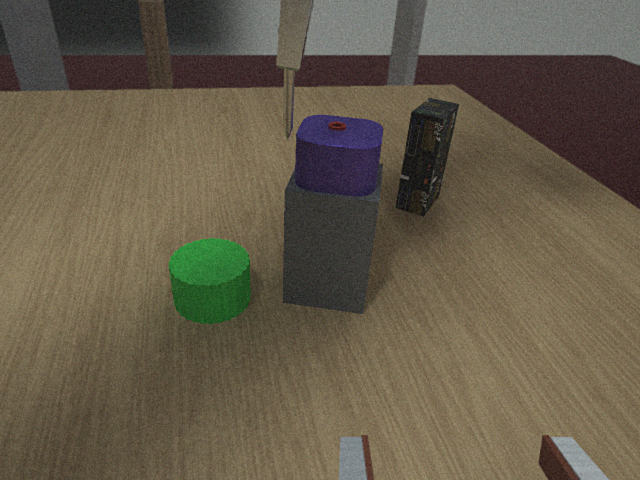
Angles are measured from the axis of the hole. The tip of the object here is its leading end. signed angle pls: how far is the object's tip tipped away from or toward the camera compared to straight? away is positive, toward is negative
+11.3°

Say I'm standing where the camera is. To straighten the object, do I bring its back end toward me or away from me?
Away

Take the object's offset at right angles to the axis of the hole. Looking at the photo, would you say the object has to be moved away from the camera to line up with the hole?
Yes

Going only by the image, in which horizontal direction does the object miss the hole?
Leftward

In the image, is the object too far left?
Yes

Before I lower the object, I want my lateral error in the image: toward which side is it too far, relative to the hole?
The left.
